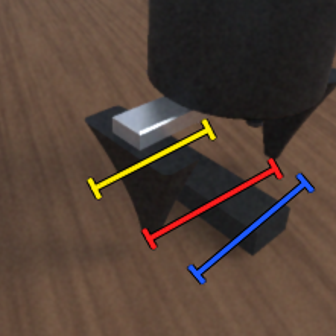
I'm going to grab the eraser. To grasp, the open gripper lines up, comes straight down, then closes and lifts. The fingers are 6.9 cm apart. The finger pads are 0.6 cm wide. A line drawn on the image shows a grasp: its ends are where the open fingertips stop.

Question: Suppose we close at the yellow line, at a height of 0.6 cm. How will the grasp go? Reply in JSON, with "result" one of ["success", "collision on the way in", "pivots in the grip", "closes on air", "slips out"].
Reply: {"result": "closes on air"}
